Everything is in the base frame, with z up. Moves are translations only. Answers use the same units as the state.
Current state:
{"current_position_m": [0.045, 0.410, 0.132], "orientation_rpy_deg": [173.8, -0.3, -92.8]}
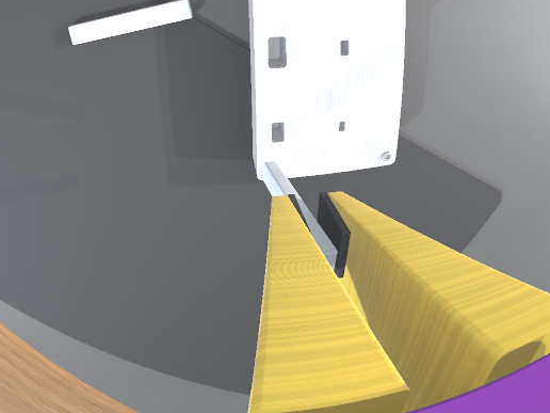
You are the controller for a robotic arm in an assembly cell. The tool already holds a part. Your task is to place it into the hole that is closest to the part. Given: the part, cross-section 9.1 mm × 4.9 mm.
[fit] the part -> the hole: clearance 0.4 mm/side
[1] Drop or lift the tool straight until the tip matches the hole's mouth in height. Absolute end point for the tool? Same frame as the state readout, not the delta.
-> [0.045, 0.410, 0.109]

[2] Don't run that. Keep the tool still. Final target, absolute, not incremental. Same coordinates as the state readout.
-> [0.045, 0.410, 0.132]

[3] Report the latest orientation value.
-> [173.8, -0.3, -92.8]
